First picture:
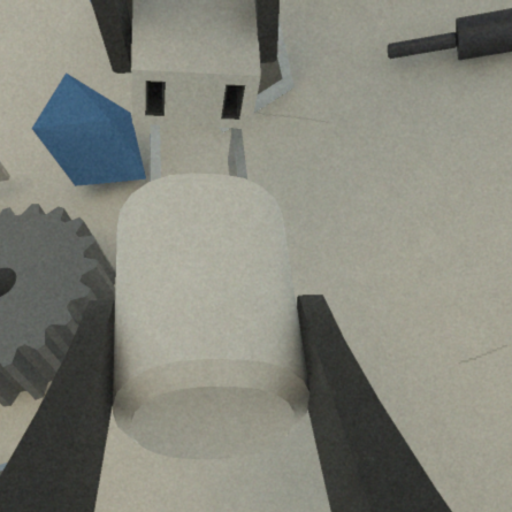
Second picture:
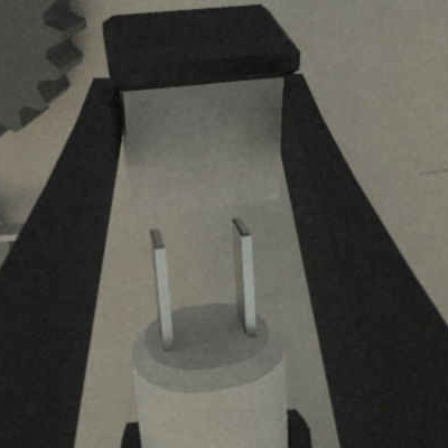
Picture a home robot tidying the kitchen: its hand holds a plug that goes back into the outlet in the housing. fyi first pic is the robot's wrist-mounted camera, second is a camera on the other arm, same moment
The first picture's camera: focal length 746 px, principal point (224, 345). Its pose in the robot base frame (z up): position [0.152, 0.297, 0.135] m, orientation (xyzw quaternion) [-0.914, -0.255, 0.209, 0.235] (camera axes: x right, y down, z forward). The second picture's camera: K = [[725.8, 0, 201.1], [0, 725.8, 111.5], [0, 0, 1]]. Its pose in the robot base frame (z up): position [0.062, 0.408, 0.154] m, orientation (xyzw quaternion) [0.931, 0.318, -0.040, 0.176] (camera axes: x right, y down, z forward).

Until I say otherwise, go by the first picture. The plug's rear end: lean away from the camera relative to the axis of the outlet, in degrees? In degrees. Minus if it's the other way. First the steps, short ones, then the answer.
If it were straight, the plug would be seen about 51° from end-on
It's seen about 39° from end-on
Its rear end leans 51 - 39 = 12° closer to the camera, so its leading end points farther from the camera
Answer: -12
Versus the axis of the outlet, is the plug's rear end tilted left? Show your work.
Leading end at (194, 141)
50 mm back along its center line: (212, 414)
If it were straight, that would be at (201, 446)
The difference has a component of 11.3 px right
At about 7.98 px/mm, that's 11.3 / 7.98 = 1.4 mm
Its rear end leans asin(1.4 / 50) = 2° that way, so its leading end points left
Answer: No
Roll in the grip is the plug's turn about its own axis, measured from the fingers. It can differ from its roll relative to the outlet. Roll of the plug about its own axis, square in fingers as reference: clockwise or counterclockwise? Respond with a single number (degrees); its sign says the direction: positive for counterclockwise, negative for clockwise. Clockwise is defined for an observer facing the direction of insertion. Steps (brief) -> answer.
Across its leading end, its midline runs from (149, 139) to (238, 143)
Square in the fingers, that would run from (149, 143) to (239, 139)
So it's rolled about 6° clockwise
Answer: -6
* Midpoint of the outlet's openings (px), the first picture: (194, 100)
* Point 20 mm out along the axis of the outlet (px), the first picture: (196, 202)
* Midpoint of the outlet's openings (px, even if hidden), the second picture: (199, 183)
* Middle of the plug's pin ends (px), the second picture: (199, 230)
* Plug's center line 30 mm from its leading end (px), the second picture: (211, 402)
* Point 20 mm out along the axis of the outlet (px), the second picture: (201, 291)
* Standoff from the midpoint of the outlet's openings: 8.3 mm
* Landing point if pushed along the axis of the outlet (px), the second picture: (198, 183)
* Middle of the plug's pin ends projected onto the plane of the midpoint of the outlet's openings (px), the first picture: (193, 100)
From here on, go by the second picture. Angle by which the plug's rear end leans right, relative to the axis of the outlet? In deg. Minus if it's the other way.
3
